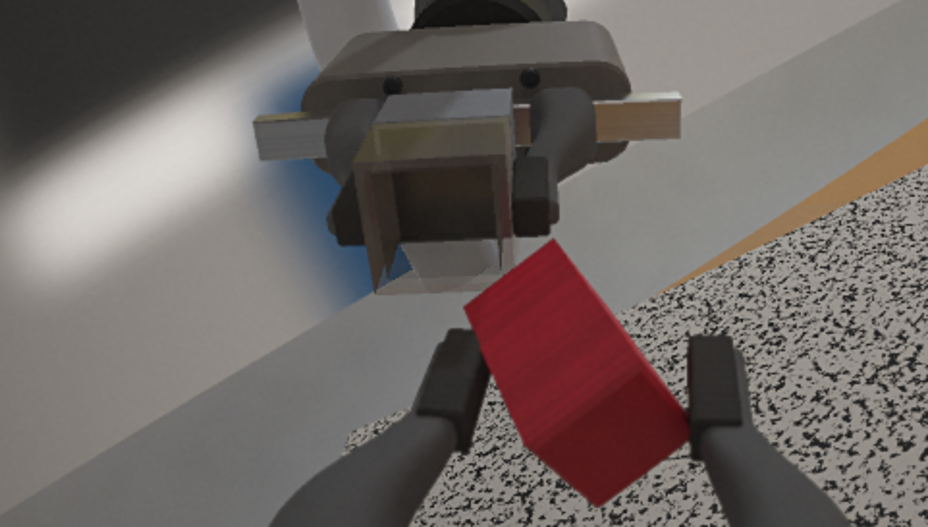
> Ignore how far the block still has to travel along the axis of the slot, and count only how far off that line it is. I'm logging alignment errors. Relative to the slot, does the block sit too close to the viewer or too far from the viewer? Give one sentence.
It sits too far from the viewer.
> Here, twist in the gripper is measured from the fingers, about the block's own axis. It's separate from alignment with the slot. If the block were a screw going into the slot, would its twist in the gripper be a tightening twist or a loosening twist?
It would be a loosening twist of 30.1 degrees.
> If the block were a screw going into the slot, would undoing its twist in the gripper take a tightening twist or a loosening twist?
It would take a tightening twist of 30.1 degrees.
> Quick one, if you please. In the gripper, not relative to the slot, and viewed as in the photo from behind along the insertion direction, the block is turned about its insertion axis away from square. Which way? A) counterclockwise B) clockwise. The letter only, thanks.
A
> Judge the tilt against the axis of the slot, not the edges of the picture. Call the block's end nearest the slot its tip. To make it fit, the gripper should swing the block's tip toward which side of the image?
Right
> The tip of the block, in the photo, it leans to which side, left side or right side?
left
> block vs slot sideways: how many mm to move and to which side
19 mm, left
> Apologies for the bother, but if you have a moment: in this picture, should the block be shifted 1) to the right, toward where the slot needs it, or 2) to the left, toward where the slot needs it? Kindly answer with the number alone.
2
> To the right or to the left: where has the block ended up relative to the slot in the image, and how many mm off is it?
To the right, 19 mm
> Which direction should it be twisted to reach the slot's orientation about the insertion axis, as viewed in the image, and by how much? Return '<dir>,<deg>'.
clockwise,30.2
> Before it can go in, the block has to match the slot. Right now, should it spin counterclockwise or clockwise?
clockwise
